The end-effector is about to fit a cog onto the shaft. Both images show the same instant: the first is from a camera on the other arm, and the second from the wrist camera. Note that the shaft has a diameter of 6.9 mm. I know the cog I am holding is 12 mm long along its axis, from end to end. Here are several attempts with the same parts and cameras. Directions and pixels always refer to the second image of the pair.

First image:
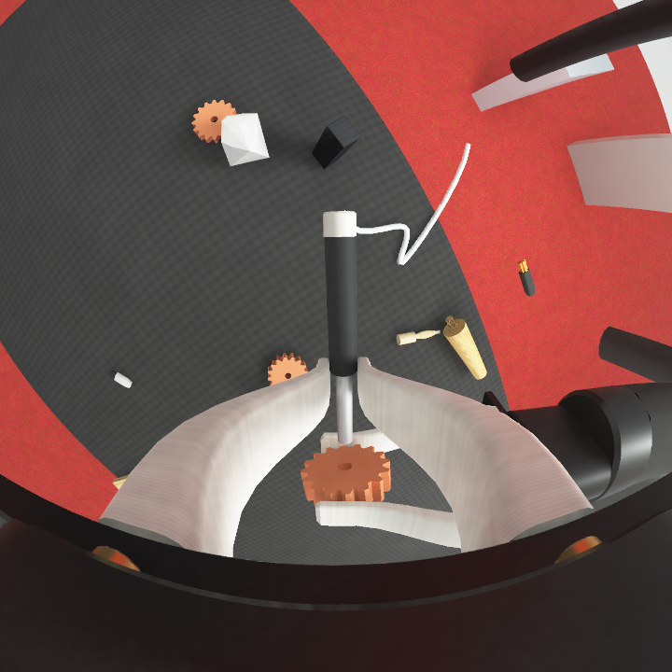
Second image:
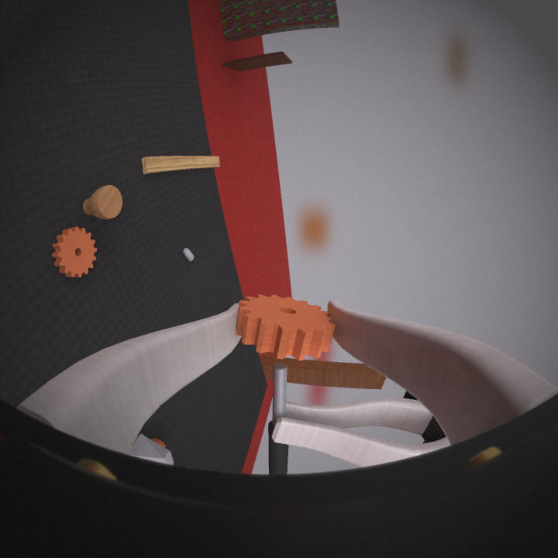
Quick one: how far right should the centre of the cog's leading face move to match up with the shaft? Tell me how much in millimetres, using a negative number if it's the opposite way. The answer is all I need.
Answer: -1.2
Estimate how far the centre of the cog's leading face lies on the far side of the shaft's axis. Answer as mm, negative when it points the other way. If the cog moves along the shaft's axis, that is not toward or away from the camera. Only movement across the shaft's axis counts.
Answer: 0.3
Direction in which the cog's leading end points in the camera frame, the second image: [-0.18, 0.96, 0.21]
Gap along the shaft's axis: 15.7 mm

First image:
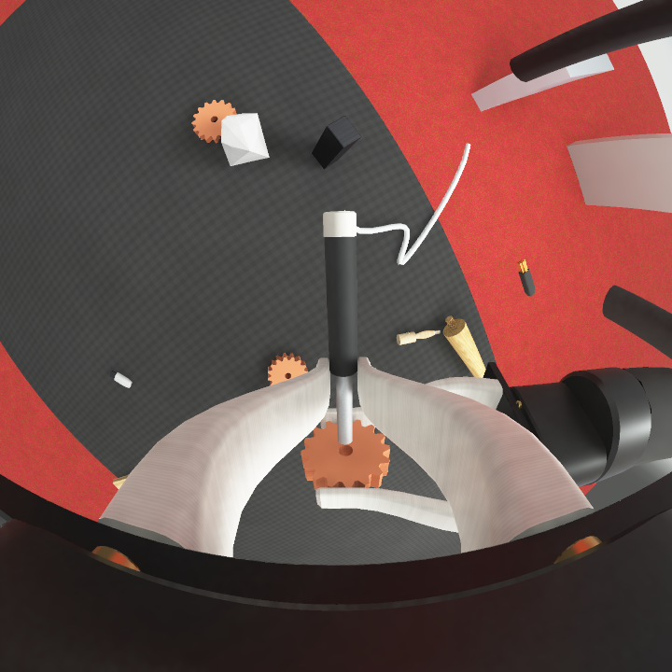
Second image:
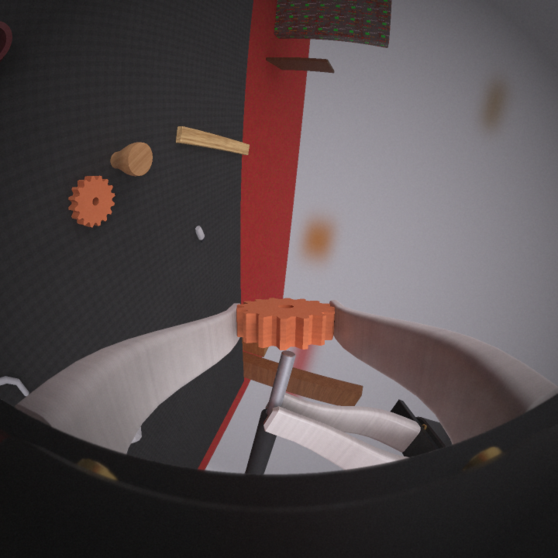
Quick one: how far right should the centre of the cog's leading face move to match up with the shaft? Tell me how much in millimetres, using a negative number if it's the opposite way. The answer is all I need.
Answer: 4.0
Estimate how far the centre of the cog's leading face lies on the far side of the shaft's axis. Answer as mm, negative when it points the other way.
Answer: -0.6
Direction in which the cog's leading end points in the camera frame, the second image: [-0.02, 0.99, 0.10]
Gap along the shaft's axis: 9.7 mm
